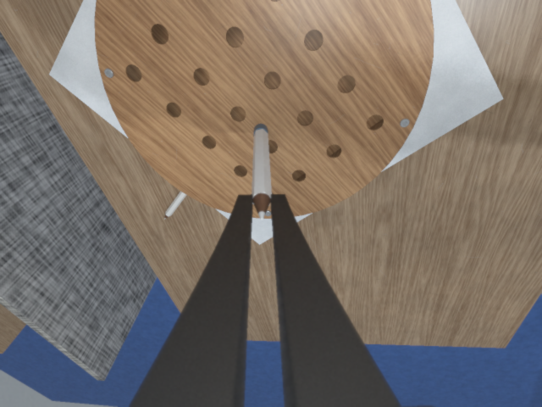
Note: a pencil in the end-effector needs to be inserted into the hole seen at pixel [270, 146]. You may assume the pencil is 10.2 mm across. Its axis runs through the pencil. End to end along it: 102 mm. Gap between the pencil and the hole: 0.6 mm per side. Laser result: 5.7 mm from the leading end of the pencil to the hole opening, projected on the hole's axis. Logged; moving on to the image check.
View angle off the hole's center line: 27°
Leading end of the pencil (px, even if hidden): (260, 129)
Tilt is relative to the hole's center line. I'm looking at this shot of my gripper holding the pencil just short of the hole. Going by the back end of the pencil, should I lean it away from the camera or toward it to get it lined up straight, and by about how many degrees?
Away from the camera, 4°
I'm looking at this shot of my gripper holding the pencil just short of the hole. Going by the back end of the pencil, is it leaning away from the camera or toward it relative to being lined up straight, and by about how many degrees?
Toward the camera, 4°
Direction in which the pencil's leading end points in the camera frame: [-0.02, -0.60, 0.80]
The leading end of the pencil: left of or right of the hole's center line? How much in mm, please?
Left, 10.2 mm
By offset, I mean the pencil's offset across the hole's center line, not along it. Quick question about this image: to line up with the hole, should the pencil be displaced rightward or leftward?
It should be displaced rightward.
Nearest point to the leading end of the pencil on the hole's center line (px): (269, 150)
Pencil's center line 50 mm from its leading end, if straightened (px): (249, 164)
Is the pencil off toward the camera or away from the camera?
toward the camera
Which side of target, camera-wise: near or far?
Near.
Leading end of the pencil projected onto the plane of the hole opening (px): (261, 126)
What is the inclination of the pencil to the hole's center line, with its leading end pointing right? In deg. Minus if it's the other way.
-7
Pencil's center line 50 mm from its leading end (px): (261, 162)
